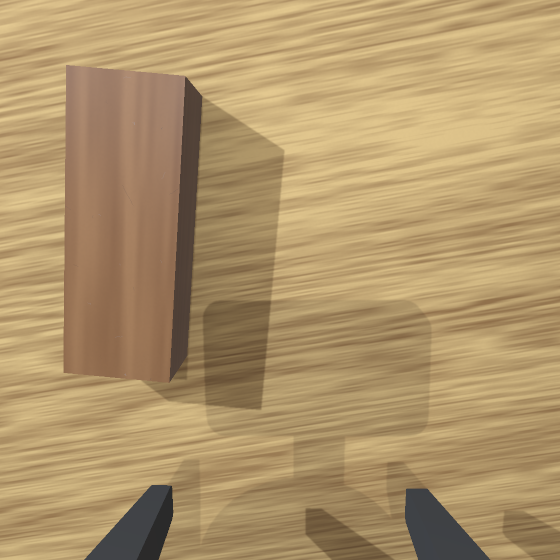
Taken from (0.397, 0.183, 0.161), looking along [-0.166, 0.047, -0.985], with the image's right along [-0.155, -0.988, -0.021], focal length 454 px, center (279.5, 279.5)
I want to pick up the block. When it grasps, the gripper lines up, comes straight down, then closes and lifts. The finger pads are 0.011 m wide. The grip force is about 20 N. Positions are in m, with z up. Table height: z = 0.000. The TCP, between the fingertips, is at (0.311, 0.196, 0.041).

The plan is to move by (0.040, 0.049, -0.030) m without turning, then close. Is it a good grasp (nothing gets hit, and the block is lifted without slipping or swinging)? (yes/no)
yes

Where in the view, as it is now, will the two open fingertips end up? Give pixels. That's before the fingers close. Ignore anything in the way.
(35, 360) and (229, 361)
